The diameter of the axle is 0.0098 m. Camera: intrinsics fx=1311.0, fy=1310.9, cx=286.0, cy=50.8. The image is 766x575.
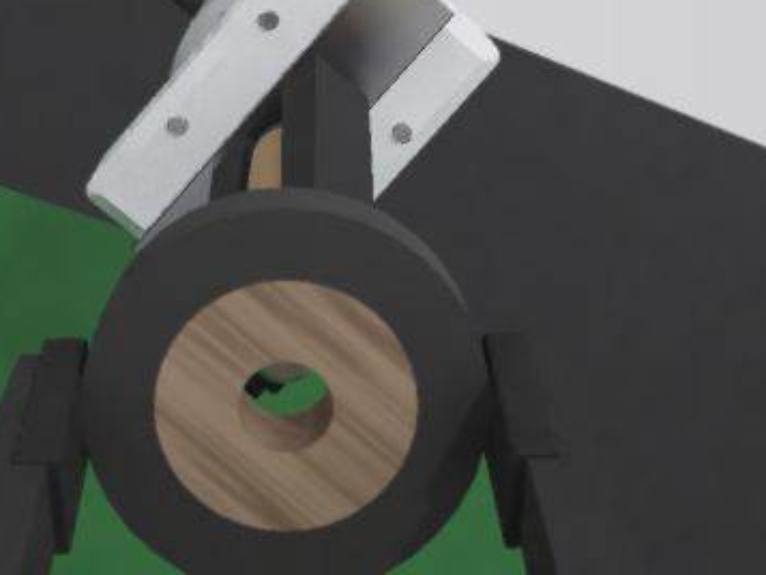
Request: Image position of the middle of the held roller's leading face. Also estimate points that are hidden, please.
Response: [285, 372]

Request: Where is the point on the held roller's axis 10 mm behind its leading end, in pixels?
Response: [285, 402]

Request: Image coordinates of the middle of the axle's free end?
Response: [283, 355]

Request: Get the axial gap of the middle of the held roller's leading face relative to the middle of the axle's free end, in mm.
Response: 6 mm

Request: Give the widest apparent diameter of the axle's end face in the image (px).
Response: 51 px

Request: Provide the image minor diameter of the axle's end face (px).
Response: 48 px

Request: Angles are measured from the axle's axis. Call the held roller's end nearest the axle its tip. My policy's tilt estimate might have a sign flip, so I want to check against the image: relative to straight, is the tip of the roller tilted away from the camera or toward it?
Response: The tip is tilted away from the camera.

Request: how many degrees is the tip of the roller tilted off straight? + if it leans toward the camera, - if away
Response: -2°

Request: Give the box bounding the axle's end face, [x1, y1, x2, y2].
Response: [258, 331, 309, 378]

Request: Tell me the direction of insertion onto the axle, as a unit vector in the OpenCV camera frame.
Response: [0.01, -0.18, 0.98]

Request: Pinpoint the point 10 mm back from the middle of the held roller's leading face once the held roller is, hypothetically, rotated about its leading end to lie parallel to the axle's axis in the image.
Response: [284, 404]

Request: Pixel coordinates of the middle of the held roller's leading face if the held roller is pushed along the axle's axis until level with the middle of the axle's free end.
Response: [286, 355]

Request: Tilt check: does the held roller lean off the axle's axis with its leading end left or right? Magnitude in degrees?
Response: Left, 1 deg

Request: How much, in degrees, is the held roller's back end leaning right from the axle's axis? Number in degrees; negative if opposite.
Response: 1

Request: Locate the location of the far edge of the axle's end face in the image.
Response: [283, 378]

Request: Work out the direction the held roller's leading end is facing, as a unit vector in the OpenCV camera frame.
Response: [-0.01, -0.14, 0.99]
